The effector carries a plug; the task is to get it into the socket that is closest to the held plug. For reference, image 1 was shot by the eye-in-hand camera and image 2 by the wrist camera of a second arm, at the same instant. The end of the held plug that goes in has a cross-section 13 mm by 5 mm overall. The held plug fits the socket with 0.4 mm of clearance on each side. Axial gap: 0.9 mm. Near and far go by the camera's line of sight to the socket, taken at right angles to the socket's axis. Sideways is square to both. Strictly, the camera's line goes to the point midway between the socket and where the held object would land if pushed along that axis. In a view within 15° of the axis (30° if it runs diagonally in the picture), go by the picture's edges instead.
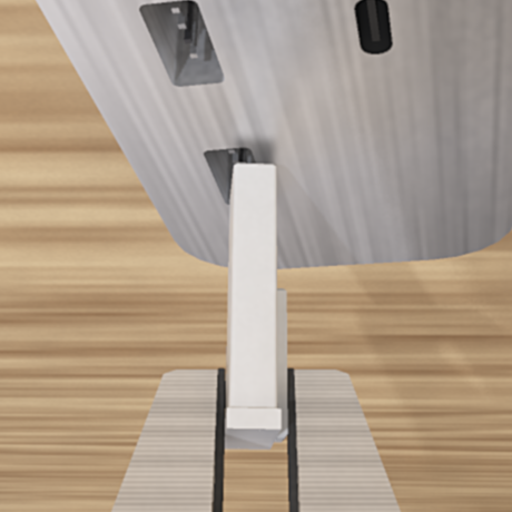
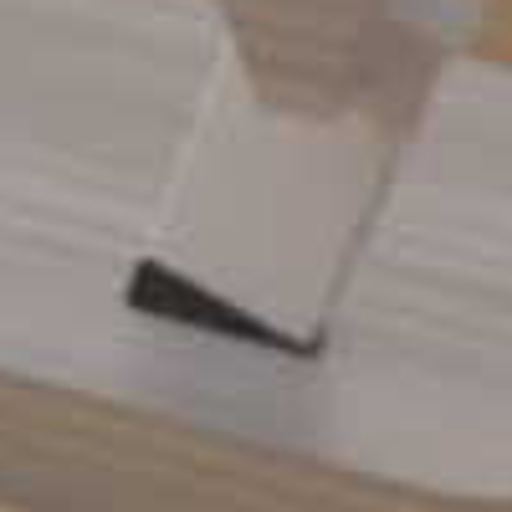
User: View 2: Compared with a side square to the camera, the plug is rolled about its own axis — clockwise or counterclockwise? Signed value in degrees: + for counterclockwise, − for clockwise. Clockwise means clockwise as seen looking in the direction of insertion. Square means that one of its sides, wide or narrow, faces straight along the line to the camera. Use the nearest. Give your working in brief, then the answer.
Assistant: Across its tip, its midline runs from (157, 237) to (322, 330)
Square to the camera, that would run from (151, 247) to (328, 320)
So it's rolled about 11° clockwise
Answer: -11
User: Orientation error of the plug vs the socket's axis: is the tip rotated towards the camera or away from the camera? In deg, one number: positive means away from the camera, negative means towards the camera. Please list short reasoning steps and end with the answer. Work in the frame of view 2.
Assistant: Tip at (239, 283)
10 mm back along its center line: (281, 184)
If it were straight, that would be at (265, 179)
The difference has a component of 1.3 px towards the camera
At about 9.47 px/mm, that's 1.3 / 9.47 = 0.1 mm
Its back end leans asin(0.1 / 10) = 1° that way, so its tip points away from the camera
Answer: 1
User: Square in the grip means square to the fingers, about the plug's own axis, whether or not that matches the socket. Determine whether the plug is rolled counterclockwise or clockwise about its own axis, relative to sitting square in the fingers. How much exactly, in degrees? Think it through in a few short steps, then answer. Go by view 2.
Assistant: Across its tip, its midline runs from (157, 237) to (322, 330)
Square in the fingers, that would run from (155, 240) to (325, 326)
So it's rolled about 4° clockwise
Answer: clockwise, 4 degrees
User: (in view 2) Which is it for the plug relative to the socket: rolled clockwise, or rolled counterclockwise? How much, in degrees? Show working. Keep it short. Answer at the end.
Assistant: Across its tip, its midline runs from (157, 237) to (322, 330)
Matched to the socket, that would run from (150, 251) to (329, 316)
So it's rolled about 14° clockwise
Answer: clockwise, 14 degrees
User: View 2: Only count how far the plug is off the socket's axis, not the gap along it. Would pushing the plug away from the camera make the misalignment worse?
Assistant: Yes
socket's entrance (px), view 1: (237, 177)
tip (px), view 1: (252, 184)
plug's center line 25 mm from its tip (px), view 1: (250, 393)
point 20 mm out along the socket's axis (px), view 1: (232, 334)
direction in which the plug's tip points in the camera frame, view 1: [0.01, -0.89, 0.45]
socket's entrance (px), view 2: (227, 307)
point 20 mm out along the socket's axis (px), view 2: (279, 93)
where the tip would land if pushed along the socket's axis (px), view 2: (237, 292)
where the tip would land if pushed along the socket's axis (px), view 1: (252, 178)
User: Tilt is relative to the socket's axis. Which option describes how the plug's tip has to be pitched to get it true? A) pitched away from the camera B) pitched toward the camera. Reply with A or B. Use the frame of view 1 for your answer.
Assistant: A
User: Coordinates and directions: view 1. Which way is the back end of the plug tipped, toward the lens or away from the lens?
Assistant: Away from the lens
